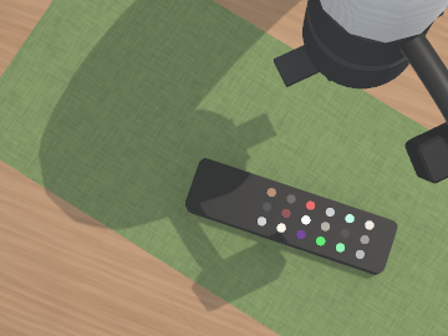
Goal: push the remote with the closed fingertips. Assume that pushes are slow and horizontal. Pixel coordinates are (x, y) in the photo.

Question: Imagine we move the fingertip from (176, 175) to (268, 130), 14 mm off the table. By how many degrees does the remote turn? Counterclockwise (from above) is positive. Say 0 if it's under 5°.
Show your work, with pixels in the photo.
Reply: In the photo, it goes mostly right.
The center of mass is at (290, 216).
The push's line passes above the center of mass.
Pushing right, above the center of mass, turns it clockwise.
Answer: -34
